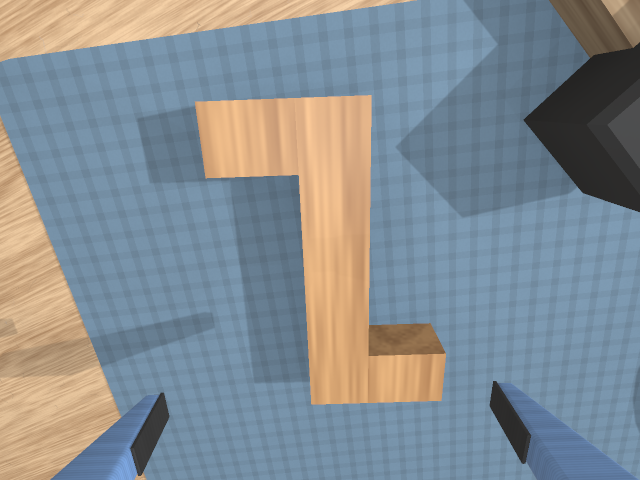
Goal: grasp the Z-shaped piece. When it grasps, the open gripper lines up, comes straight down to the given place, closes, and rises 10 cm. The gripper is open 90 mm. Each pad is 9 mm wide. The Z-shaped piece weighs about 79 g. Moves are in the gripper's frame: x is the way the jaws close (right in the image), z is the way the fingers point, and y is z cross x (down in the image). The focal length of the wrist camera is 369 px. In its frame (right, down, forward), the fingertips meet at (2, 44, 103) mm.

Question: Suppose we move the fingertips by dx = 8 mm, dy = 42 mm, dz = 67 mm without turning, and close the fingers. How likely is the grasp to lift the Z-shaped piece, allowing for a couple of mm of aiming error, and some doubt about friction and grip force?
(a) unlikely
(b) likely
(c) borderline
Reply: c

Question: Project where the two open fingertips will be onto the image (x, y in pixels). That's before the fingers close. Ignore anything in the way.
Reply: (252, 366) and (437, 360)

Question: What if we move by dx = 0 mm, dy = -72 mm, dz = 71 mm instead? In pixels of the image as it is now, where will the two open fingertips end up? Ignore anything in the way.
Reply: (203, 121) and (433, 112)

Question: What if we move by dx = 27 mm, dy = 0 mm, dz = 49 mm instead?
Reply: (279, 309) and (504, 300)
